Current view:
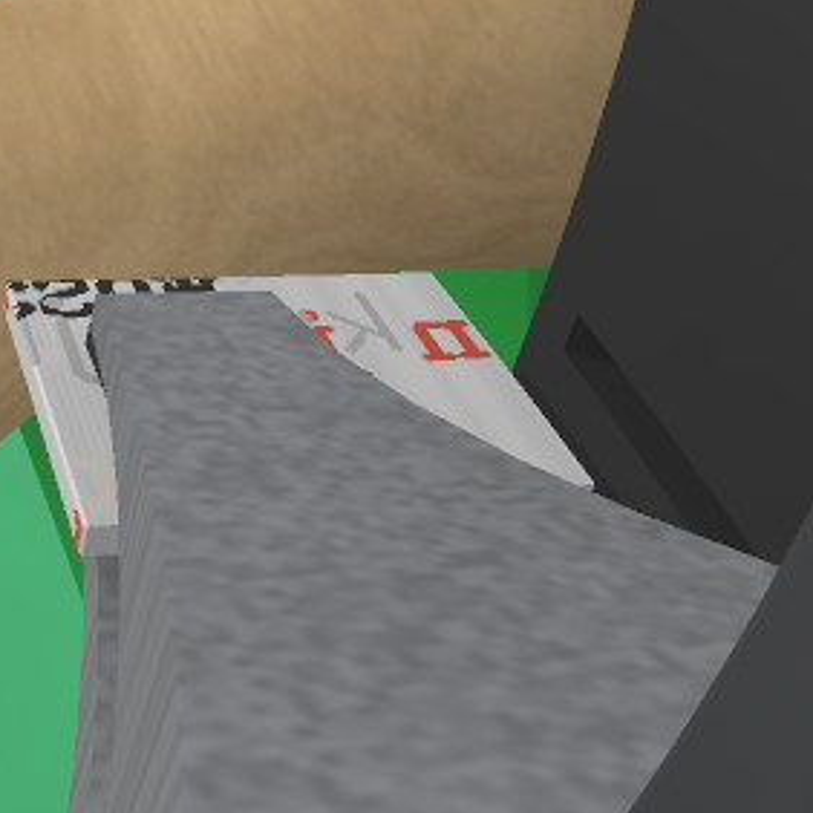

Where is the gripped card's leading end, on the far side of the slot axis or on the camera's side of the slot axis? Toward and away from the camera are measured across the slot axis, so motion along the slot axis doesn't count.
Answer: Far side
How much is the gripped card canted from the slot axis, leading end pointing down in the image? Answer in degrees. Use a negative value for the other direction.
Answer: -0.2
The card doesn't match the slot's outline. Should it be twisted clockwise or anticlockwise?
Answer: clockwise
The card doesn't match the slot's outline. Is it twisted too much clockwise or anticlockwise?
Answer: anticlockwise
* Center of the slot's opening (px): (657, 449)
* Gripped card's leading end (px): (504, 380)
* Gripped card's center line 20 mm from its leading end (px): (229, 396)
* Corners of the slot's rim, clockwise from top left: (577, 313), (766, 571), (742, 609), (563, 350)
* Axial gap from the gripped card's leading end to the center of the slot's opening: 8 mm
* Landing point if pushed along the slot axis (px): (598, 374)
